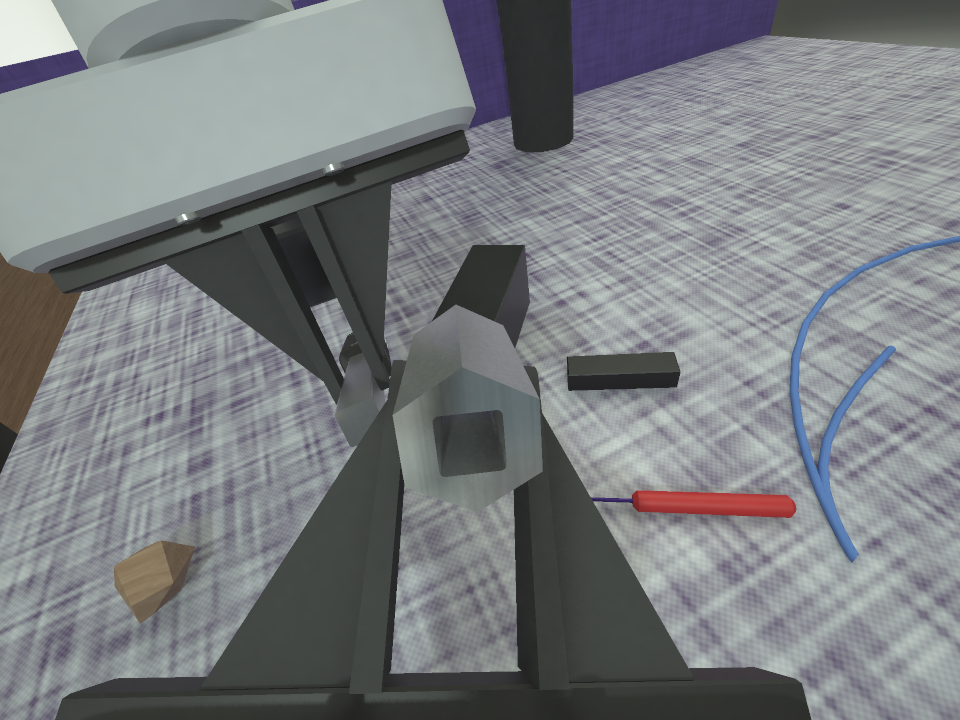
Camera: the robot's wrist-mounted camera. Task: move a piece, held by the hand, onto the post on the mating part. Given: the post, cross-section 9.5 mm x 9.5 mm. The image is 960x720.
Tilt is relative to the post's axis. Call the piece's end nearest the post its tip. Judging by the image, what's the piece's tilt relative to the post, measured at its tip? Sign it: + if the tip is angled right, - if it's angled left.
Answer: 10.7°
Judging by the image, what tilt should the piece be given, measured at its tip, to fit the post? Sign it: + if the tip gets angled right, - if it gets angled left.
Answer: -10.7°
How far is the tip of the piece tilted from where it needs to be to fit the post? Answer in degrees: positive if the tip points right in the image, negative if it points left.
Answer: +10.7°
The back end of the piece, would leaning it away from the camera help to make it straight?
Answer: No
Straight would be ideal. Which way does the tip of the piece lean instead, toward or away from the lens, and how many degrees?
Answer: Toward the lens, 4.5°
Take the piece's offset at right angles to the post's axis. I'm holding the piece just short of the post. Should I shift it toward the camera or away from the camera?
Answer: I should shift it away from the camera.
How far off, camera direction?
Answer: 10 mm too close to the camera.
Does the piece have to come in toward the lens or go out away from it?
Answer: out
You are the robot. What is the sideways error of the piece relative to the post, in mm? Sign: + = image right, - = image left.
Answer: +27 mm
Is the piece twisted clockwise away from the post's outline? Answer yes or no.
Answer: Yes
